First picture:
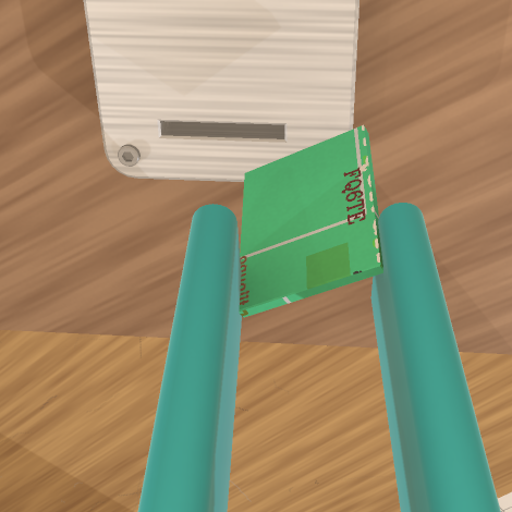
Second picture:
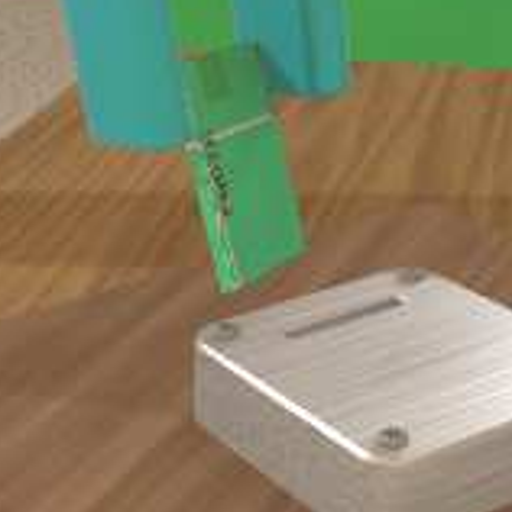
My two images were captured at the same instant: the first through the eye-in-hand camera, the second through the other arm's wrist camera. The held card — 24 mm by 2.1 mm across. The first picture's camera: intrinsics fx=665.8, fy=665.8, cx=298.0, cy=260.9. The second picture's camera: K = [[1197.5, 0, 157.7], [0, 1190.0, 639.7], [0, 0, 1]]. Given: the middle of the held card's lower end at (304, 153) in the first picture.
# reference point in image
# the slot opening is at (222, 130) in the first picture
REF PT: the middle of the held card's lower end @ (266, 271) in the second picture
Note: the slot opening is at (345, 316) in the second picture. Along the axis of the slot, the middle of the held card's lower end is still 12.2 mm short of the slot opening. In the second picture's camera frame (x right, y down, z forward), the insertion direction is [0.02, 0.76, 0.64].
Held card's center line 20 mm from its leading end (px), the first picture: (307, 234)
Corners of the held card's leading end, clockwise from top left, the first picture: (244, 172), (363, 124), (368, 132), (250, 179)
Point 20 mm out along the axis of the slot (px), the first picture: (202, 167)
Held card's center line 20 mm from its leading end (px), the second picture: (234, 137)
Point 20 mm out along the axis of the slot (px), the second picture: (355, 197)
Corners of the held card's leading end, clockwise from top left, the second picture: (222, 294), (294, 252), (306, 250), (234, 292)
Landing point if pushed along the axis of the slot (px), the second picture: (263, 343)
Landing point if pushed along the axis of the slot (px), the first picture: (308, 131)
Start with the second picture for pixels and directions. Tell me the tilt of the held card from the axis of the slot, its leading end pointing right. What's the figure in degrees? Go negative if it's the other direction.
16
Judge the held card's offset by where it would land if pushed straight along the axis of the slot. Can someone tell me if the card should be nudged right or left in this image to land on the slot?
It should be nudged right.
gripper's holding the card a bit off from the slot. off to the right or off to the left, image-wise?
to the left
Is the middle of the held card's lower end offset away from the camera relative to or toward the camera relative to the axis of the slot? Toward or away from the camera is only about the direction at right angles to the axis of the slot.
Toward
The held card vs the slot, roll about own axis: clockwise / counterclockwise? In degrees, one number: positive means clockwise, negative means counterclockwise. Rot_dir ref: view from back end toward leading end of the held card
-27
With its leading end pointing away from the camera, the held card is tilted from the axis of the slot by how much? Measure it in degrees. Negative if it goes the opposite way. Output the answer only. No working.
-13
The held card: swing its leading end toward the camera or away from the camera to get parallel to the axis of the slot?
Away
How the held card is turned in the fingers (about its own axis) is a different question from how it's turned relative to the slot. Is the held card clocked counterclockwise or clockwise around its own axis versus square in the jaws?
Counterclockwise
